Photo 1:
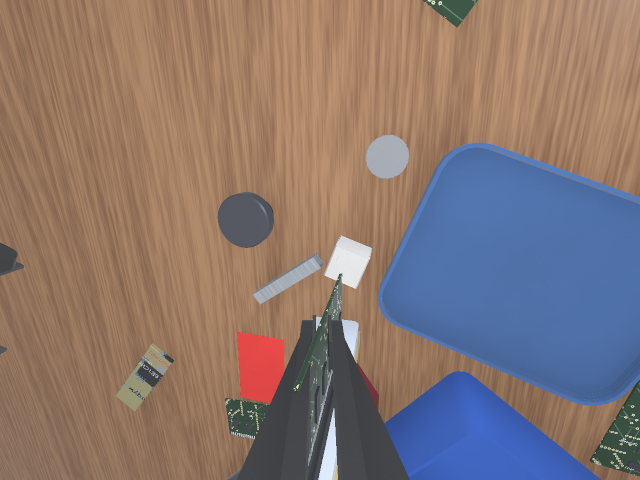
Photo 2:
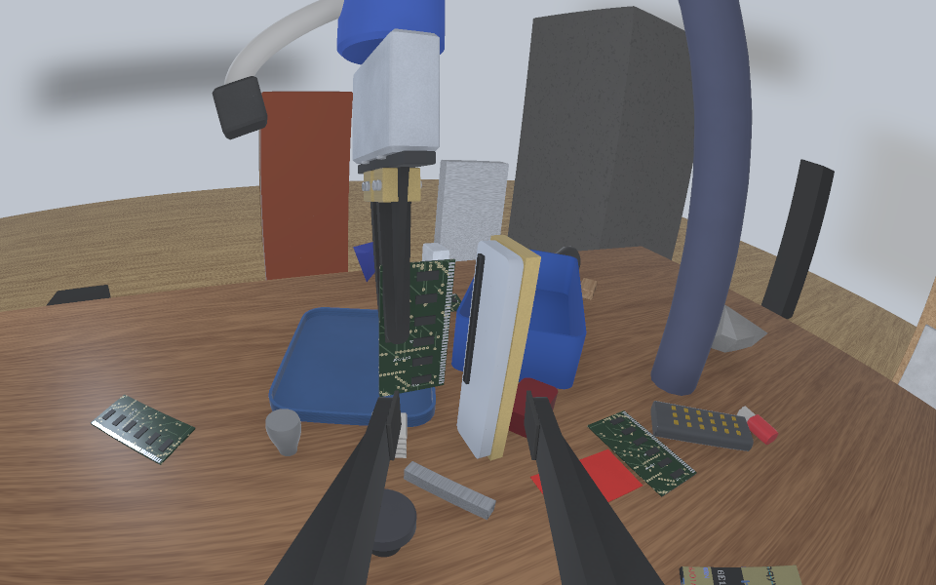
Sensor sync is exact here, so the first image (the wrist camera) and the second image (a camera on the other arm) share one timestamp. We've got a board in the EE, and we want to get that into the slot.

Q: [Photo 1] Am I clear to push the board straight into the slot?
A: Yes. It's lined up and straight, so slide it straight in.

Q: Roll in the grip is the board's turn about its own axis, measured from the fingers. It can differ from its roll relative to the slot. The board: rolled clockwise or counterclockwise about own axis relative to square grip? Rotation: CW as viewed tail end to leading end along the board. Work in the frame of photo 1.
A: Clockwise
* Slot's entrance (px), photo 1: x=324, y=420
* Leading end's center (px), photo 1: x=324, y=395
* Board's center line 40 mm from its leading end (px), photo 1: x=325, y=319
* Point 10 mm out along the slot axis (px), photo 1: x=324, y=404
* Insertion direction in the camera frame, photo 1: [0.00, 0.96, 0.29]
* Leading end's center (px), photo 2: x=448, y=326
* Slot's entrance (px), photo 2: x=471, y=323
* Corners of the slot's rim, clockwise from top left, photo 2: x=477, y=258, x=479, y=260, x=465, y=380, x=463, y=378
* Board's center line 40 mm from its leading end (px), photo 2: x=384, y=335
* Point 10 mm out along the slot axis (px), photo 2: x=456, y=325
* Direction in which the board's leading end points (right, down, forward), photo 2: [0.90, -0.09, 0.42]
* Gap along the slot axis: 14.9 mm
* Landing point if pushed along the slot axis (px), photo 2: x=471, y=323
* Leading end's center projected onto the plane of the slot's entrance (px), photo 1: x=324, y=421

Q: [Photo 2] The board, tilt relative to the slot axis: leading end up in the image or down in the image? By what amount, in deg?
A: 0°
